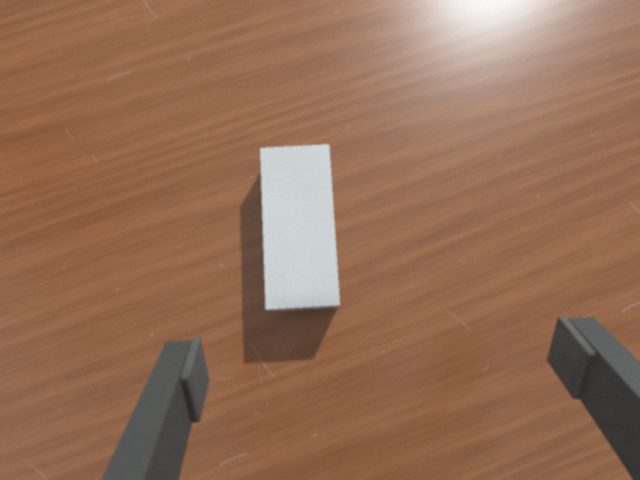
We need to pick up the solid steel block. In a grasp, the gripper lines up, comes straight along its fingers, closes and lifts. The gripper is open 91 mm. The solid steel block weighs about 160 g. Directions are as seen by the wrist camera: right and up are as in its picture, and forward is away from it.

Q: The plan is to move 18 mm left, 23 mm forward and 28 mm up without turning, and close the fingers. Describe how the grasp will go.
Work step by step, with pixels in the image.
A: Open fingertips: [168, 249] and [457, 233]
Their height above the table: 26 mm
Way in: clear.
Between the pads: nothing. They close 9 mm short of it.
Answer: The fingers miss it, and close on air.

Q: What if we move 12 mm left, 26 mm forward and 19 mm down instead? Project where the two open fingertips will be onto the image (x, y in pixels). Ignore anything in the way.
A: [188, 397] and [472, 380]

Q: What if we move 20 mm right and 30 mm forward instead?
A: [288, 334] and [563, 318]

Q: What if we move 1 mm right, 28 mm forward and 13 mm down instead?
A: [231, 376] and [511, 359]
